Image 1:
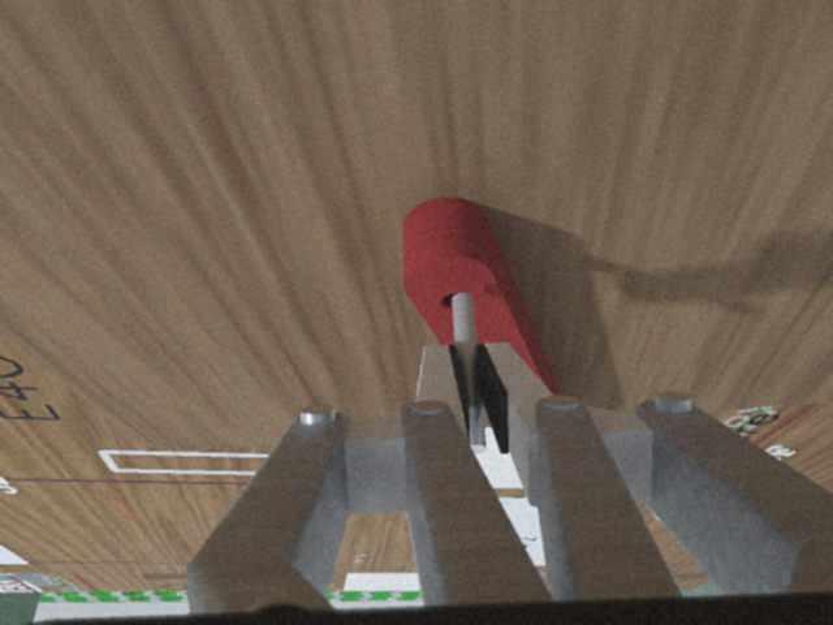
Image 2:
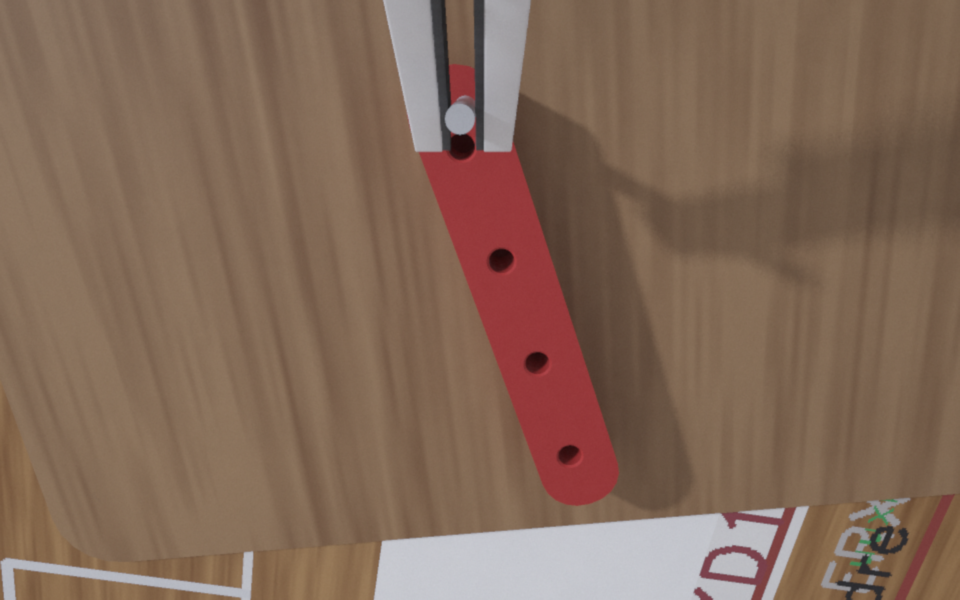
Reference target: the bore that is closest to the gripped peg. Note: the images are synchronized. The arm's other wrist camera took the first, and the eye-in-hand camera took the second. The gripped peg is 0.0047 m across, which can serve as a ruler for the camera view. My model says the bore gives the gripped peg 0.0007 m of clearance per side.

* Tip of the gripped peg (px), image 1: (462, 299)
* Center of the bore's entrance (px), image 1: (455, 302)
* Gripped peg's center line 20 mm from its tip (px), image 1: (469, 379)
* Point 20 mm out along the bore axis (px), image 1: (460, 376)
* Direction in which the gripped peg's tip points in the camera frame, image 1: [-0.03, -0.83, 0.55]
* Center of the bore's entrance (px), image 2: (461, 147)
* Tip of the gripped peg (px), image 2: (465, 107)
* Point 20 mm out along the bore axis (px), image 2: (458, 158)
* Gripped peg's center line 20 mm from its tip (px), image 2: (462, 113)
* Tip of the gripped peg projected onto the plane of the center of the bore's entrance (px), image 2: (466, 106)
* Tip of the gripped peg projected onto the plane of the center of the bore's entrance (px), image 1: (461, 280)
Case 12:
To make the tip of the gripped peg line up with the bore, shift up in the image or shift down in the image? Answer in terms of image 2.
Down
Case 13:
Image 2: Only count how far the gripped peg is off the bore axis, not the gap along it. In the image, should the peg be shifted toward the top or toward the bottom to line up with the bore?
Toward the bottom
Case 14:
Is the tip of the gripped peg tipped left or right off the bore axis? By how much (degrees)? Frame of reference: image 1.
0.0°
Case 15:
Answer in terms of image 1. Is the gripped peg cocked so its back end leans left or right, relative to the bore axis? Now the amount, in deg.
0.0°
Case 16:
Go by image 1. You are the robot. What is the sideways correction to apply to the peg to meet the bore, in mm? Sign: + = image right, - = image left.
-2 mm
